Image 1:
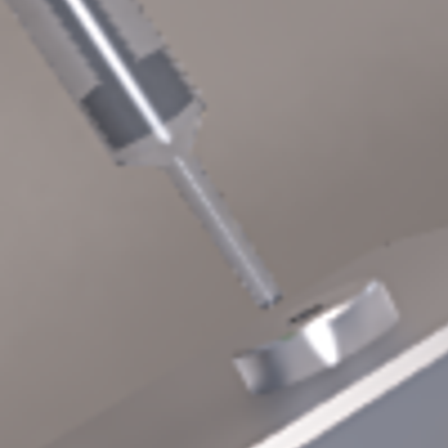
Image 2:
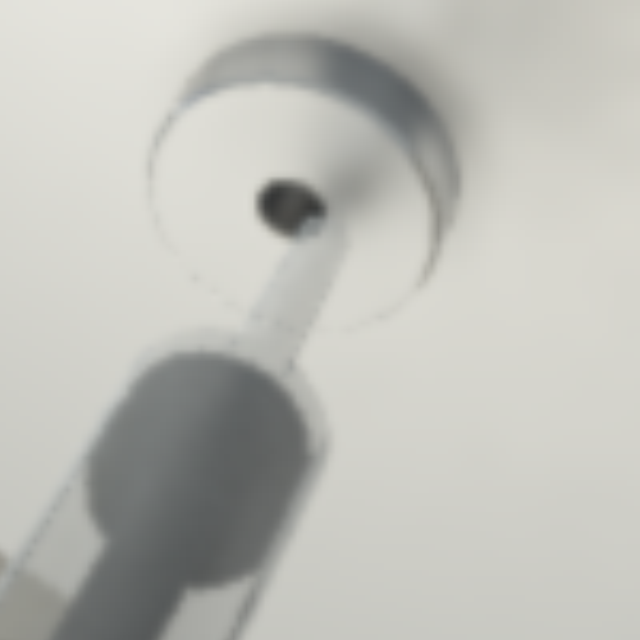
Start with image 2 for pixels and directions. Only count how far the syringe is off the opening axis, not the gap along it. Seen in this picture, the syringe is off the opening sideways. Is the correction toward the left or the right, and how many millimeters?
Toward the left, 2.5 mm

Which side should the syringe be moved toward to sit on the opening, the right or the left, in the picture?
left

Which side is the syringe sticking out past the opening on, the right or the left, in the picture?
right

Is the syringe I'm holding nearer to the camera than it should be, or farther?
It's nearer than it should be.

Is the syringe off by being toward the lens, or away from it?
Toward the lens, 1.2 mm.

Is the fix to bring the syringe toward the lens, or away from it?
Away from the lens, 1.2 mm.

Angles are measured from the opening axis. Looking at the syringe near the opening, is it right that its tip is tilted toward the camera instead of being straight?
No

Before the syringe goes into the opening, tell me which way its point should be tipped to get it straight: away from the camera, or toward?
Toward

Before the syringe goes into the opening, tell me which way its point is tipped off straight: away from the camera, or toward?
Away
